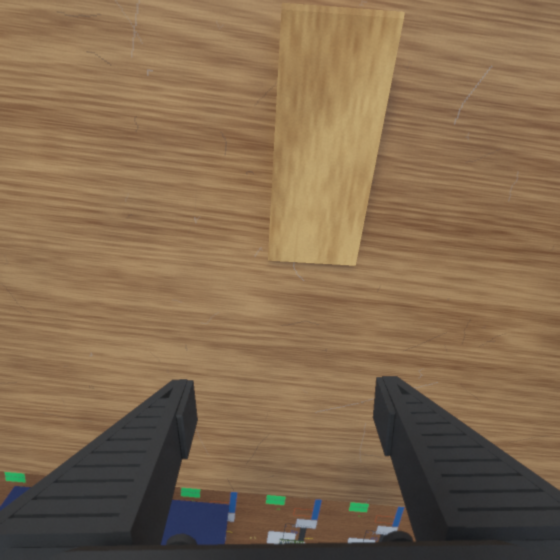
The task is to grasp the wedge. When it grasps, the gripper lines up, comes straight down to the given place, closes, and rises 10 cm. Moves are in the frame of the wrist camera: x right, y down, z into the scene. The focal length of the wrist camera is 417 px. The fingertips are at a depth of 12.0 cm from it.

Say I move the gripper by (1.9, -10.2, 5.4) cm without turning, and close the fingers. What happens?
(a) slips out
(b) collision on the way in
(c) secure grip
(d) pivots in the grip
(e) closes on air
c

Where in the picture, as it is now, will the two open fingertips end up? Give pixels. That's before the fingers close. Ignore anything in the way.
(268, 117) and (391, 115)

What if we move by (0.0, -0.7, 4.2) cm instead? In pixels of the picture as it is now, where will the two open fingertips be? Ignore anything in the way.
(217, 351) and (349, 349)

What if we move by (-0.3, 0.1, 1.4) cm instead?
(196, 388) and (355, 386)

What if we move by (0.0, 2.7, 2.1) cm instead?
(208, 462) and (359, 460)

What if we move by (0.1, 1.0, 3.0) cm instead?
(214, 402) and (356, 400)
